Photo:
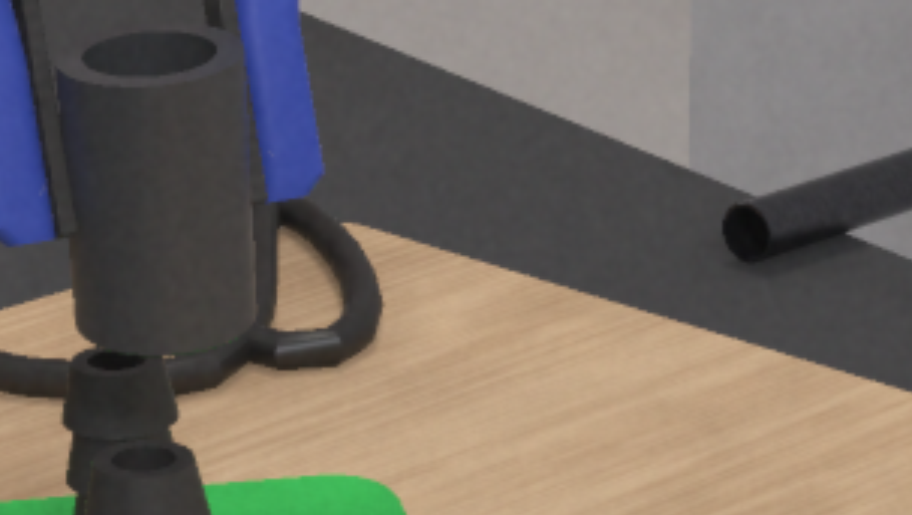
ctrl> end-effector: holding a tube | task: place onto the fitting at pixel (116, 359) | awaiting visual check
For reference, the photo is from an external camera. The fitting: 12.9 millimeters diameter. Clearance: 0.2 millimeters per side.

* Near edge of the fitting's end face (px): (117, 375)
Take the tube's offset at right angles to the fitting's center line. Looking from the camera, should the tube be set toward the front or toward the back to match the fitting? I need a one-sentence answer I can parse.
It should be set toward the back.
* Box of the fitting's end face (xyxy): [70, 343, 163, 376]
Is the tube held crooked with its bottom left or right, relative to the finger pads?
Right
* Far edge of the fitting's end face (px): (116, 343)
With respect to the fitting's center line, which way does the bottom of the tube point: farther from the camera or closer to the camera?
Farther
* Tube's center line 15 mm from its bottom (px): (157, 182)
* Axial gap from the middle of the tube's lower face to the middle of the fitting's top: 9 mm
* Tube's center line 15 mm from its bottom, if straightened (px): (158, 177)
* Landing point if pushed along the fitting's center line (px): (170, 404)
